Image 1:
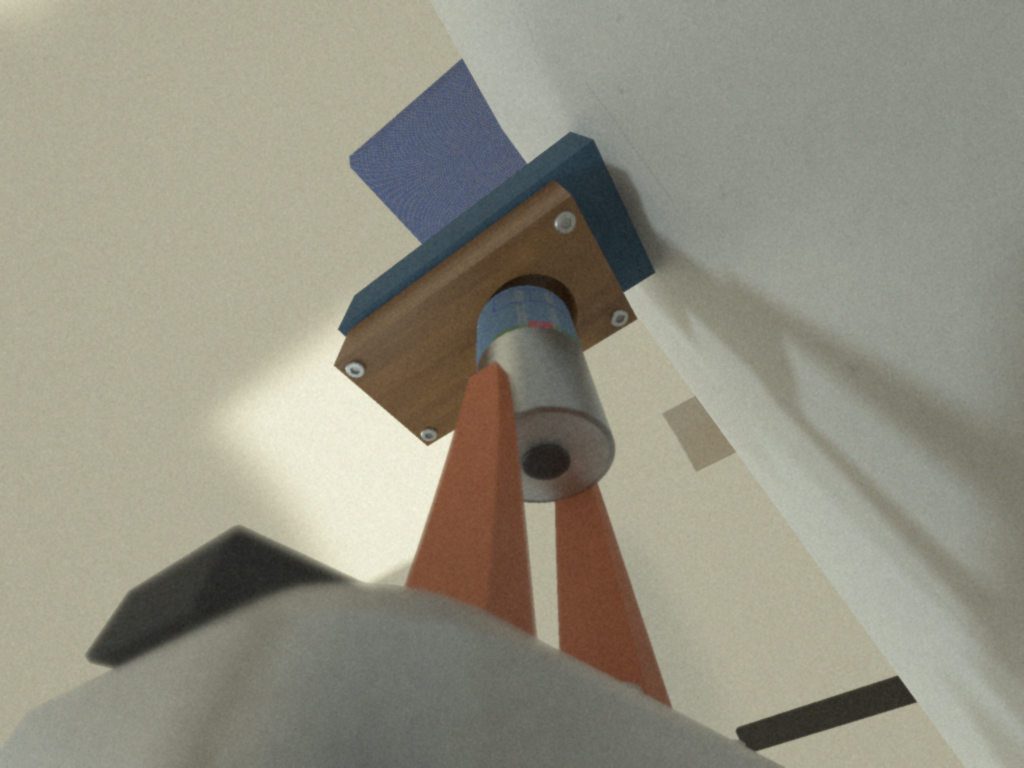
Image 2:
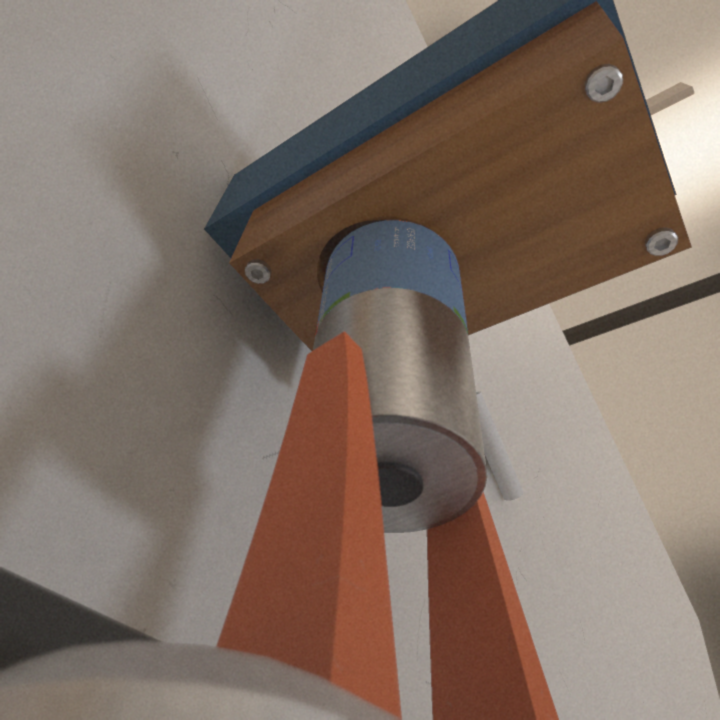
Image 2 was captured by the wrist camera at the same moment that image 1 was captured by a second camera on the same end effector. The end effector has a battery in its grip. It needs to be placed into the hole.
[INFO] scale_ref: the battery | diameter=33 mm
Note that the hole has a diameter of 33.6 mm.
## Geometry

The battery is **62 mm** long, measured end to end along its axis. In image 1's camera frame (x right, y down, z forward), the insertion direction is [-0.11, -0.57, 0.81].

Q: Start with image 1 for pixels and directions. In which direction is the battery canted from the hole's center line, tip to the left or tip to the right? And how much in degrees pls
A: 4° right
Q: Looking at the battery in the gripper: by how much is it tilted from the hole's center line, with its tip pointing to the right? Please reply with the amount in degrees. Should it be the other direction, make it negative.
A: +4
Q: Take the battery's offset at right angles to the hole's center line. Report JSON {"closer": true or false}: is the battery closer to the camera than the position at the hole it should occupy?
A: {"closer": false}
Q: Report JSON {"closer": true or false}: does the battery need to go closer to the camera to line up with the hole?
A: {"closer": true}
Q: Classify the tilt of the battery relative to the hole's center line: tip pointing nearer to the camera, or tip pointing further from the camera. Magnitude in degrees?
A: 1° nearer
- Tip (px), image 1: [524, 329]
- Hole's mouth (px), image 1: [531, 320]
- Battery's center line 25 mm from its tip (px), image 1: [531, 370]
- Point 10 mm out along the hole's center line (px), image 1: [535, 333]
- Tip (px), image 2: [392, 279]
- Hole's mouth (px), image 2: [382, 278]
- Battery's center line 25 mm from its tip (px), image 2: [391, 345]
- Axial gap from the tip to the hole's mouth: 3.0 mm
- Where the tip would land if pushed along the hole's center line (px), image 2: [393, 272]
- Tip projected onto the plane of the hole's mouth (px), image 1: [523, 325]
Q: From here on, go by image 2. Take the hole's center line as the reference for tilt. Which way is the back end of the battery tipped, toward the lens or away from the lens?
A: Toward the lens
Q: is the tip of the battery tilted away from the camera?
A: yes
